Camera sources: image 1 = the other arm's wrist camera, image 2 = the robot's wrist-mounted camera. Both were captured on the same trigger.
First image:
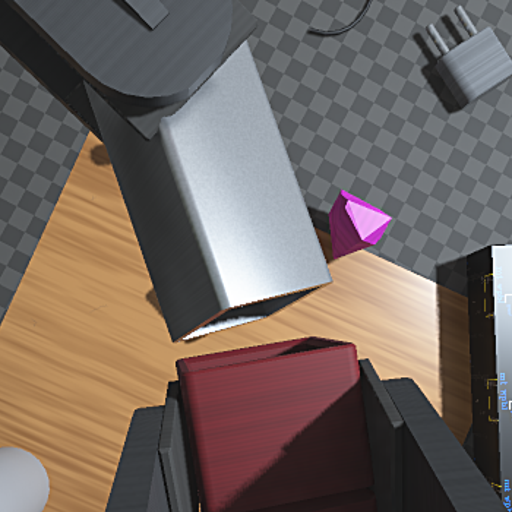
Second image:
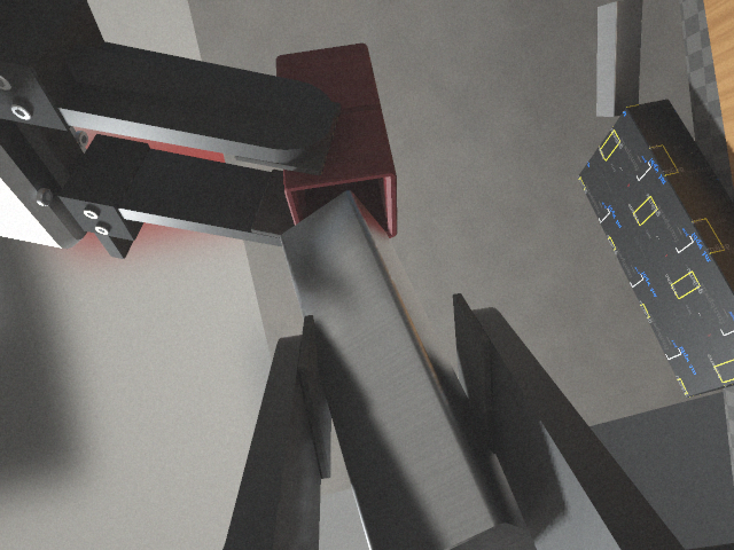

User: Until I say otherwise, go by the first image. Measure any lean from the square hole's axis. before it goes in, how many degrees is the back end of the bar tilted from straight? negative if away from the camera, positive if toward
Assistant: -9°

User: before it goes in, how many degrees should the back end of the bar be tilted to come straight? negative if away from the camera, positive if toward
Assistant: +9°
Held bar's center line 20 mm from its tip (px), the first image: x=208, y=193
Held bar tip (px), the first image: x=250, y=313
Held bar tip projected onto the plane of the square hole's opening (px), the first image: x=256, y=353
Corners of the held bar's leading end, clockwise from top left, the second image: x=277, y=237, x=349, y=188, x=389, y=236, x=324, y=277

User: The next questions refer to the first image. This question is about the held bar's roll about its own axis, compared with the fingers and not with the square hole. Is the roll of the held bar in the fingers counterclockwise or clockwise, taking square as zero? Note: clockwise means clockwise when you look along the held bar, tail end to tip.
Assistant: Counterclockwise
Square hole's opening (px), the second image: x=345, y=215
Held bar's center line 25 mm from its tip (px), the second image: x=367, y=316
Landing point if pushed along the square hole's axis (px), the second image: x=333, y=215
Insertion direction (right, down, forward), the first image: [0.16, 0.98, 0.11]

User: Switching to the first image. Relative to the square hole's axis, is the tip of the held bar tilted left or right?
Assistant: Right
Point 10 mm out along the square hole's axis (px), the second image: x=350, y=248

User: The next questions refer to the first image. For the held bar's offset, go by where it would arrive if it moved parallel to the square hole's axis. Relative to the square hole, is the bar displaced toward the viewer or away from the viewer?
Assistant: Toward the viewer

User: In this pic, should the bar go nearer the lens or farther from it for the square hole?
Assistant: Farther
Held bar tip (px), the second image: x=335, y=236
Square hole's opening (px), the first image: x=256, y=352

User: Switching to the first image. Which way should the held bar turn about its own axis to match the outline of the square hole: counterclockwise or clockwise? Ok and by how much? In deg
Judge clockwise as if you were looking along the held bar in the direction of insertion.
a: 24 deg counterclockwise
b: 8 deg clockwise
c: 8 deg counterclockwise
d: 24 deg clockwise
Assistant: d

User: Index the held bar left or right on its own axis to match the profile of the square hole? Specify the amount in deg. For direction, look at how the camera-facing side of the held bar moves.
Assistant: 24 deg left
